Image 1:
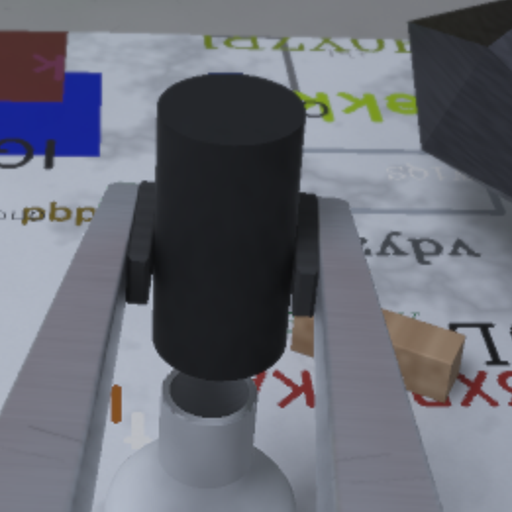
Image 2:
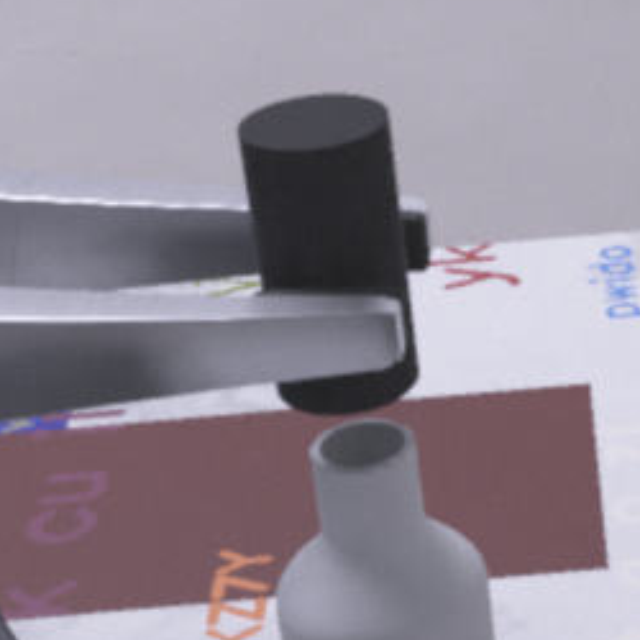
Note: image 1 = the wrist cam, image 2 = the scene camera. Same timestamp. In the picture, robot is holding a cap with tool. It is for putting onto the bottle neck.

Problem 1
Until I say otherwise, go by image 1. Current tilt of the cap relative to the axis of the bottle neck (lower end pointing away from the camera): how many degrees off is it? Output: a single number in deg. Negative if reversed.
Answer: 0
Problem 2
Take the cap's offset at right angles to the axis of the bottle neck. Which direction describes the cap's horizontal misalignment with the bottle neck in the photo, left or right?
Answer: Right
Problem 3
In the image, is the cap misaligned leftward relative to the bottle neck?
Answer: No
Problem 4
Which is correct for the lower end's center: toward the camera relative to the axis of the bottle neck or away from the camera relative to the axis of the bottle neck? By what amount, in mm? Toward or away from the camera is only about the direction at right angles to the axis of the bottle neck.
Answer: 0 mm
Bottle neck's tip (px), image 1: [209, 390]
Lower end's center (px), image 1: [219, 338]
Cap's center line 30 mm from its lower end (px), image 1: [231, 117]
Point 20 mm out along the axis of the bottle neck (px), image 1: [219, 256]
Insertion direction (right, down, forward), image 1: [-0.06, 0.87, 0.49]
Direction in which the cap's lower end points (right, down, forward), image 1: [-0.04, 0.87, 0.49]
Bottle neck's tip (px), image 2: [362, 444]
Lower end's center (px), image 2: [348, 382]
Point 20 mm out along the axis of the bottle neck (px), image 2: [340, 287]
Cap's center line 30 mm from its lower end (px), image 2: [314, 131]
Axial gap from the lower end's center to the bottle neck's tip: 9 mm
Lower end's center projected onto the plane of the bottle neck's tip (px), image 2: [357, 447]
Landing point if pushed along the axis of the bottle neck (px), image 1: [215, 393]
